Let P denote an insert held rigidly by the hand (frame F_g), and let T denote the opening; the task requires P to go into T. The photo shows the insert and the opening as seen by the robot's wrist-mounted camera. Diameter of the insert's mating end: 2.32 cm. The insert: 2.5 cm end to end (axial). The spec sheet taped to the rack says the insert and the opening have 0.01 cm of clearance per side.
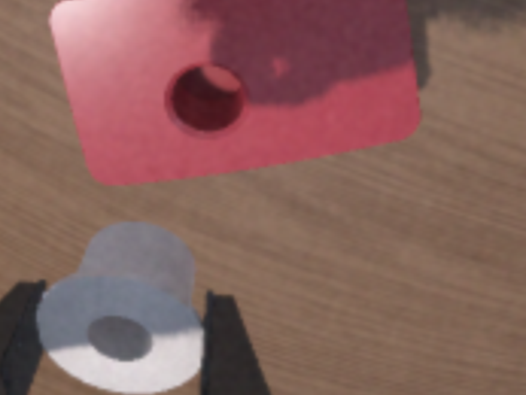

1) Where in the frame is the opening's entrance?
x=207, y=101
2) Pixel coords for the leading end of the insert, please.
x=140, y=264
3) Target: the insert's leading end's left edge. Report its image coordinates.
x=86, y=252
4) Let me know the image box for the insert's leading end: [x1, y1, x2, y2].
[86, 221, 195, 304]
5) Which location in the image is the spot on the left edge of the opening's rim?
x=170, y=95
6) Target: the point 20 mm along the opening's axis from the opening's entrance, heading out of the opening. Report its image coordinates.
x=204, y=128
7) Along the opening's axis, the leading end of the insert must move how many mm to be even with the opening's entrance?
81.6 mm
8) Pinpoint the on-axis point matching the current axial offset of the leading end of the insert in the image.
x=190, y=251
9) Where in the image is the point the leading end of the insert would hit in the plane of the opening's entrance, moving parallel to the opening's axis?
x=174, y=112
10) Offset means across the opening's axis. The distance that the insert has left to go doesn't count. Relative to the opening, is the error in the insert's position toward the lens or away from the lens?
Away from the lens
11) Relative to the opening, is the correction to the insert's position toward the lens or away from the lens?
Toward the lens
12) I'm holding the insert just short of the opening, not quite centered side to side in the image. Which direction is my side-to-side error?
Leftward.
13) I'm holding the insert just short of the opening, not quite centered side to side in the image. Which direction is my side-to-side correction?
Rightward.
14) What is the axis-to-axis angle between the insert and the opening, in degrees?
1.8
